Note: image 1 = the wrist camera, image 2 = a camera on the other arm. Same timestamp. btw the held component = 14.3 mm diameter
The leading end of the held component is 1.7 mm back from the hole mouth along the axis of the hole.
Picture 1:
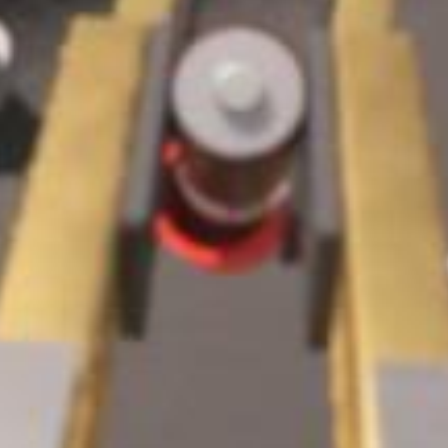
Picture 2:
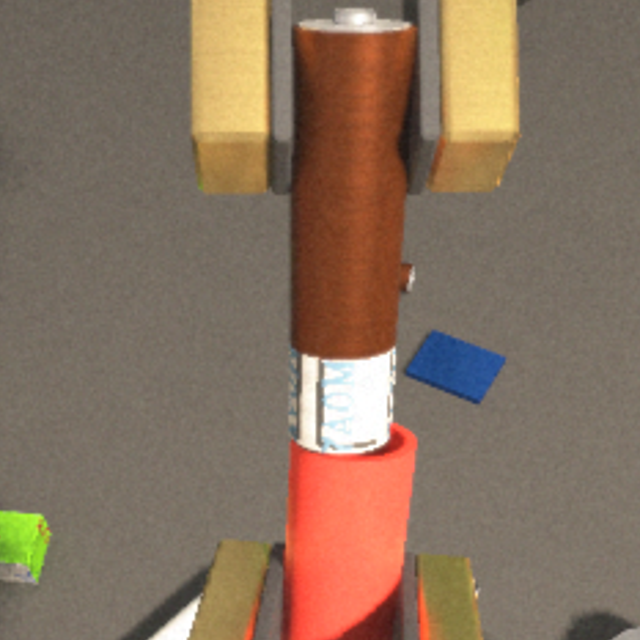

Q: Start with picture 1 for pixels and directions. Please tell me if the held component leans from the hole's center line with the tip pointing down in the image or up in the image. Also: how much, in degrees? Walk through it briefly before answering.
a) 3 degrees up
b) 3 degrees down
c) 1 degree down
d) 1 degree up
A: Tip at (234, 169)
50 mm back along its center line: (238, 91)
If it were straight, that would be at (216, 115)
The difference has a component of 24.2 px up in the image
At about 9.84 px/mm, that's 24.2 / 9.84 = 2.5 mm
Its back end leans asin(2.5 / 50) = 3° that way, so its tip points down in the image
Answer: b
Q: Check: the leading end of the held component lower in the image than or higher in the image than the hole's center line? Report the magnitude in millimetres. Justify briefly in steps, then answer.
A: Tip at (234, 169), hole at (215, 194)
Gap along the axis ≈ 1.7 mm
Pushed straight in, it lands at (235, 170)
Its miss has a component of 24.0 px up in the image
Scale that way ≈ 7.46 px/mm
Offset = 24.0 / 7.46 = 3.2 mm
Answer: higher, 3.2 mm
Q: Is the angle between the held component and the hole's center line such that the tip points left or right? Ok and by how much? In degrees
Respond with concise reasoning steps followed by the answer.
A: Tip at (234, 169)
50 mm back along its center line: (238, 91)
If it were straight, that would be at (216, 115)
The difference has a component of 22.6 px right
At about 10.04 px/mm, that's 22.6 / 10.04 = 2.3 mm
Its back end leans asin(2.3 / 50) = 3° that way, so its tip points left
Answer: left, 3 degrees
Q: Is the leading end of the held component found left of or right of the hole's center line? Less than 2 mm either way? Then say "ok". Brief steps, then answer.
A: Tip at (234, 169), hole at (215, 194)
Gap along the axis ≈ 1.7 mm
Pushed straight in, it lands at (235, 170)
Its miss has a component of 19.6 px right
Scale that way ≈ 7.56 px/mm
Offset = 19.6 / 7.56 = 2.6 mm
Answer: right
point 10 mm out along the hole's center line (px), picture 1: (211, 187)
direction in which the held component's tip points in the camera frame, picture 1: [0.04, 0.17, 0.98]
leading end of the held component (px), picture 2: (339, 433)
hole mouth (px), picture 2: (353, 437)
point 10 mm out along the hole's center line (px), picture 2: (359, 369)
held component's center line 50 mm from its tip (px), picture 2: (354, 23)
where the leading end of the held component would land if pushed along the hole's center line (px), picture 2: (338, 445)
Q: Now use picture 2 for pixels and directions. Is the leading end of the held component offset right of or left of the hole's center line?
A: left
